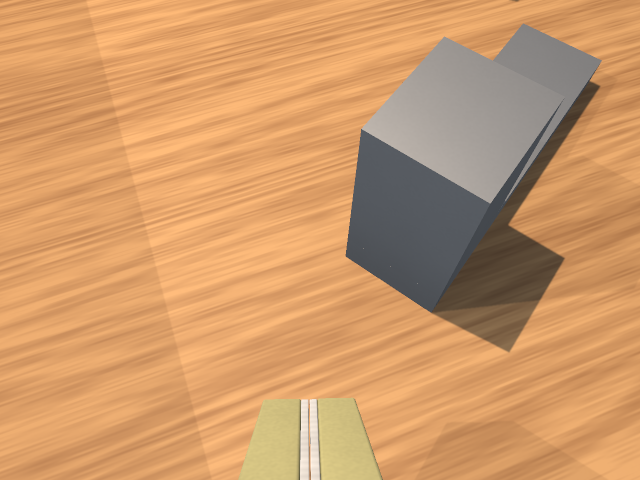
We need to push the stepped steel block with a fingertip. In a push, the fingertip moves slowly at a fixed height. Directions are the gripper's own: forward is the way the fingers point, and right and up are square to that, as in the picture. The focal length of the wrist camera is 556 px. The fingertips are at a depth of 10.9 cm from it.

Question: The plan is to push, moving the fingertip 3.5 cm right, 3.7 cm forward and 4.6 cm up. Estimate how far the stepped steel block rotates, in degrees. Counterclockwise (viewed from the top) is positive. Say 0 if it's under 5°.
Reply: 0

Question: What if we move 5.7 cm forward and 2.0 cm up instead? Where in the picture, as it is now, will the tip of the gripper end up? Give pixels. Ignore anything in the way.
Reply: (307, 278)

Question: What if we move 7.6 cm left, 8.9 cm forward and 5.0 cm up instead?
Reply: (77, 170)
